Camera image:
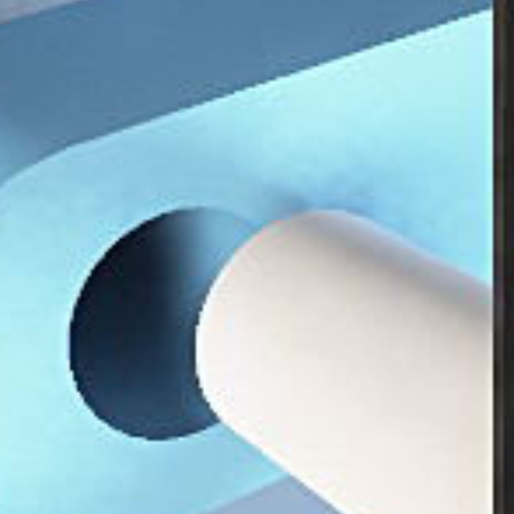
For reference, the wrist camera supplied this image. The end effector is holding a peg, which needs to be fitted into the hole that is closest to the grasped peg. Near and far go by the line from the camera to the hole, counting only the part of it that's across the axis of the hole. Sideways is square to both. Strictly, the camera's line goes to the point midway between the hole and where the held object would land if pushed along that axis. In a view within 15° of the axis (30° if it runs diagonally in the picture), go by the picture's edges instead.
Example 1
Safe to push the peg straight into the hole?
No. Shift the peg 4.3 mm toward the bottom of the picture and 1.7 mm to the near side. Then guide it straight in.
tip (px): (306, 327)
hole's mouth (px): (183, 325)
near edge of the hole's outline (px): (93, 267)
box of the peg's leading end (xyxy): [196, 209, 409, 443]
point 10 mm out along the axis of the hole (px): (257, 377)
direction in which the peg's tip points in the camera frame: [-0.59, -0.27, 0.76]
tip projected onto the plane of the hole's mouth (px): (237, 284)
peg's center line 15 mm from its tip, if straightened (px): (441, 413)
